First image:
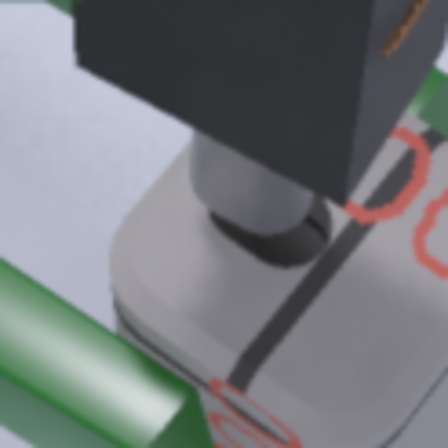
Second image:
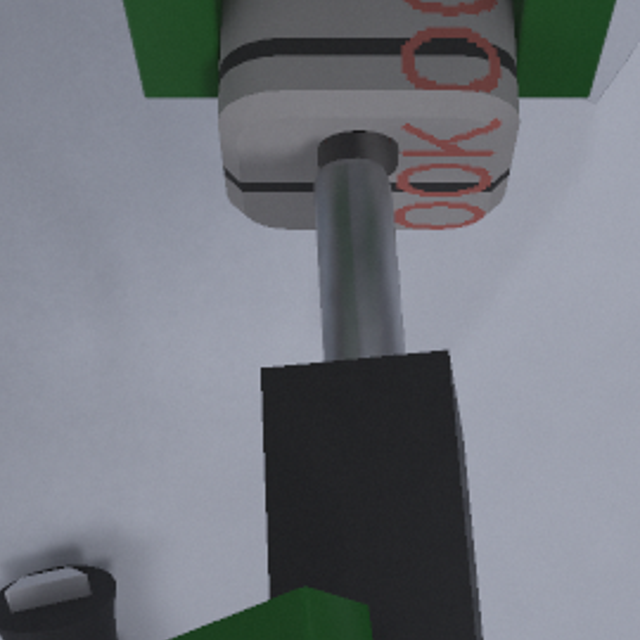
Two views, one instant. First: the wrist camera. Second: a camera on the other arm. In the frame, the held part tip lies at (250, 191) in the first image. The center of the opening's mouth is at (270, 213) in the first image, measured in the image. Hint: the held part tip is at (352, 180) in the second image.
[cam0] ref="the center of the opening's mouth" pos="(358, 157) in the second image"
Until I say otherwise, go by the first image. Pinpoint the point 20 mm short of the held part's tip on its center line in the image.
(260, 52)
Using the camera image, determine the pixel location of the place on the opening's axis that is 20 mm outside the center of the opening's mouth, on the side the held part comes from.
(275, 93)
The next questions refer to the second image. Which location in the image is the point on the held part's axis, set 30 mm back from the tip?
(377, 539)
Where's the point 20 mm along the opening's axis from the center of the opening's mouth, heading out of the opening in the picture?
(360, 383)
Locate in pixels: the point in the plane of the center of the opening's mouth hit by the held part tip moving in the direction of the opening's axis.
(352, 149)
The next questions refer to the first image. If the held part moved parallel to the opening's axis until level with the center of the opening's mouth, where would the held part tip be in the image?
(249, 207)
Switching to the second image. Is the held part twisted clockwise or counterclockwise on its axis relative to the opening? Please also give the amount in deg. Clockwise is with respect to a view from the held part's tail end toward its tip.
Counterclockwise, 7.0 degrees
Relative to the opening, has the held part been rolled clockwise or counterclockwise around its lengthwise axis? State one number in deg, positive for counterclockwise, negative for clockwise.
7.0
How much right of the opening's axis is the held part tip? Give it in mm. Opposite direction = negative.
-0.5
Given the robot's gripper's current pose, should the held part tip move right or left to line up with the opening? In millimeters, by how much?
Right, 0.5 mm
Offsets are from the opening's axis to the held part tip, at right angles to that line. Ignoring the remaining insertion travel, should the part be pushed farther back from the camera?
Yes.
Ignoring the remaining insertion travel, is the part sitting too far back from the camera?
No.
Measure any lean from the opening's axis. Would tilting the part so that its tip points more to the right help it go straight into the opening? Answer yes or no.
yes
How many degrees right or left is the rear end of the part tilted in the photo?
3.3° right.
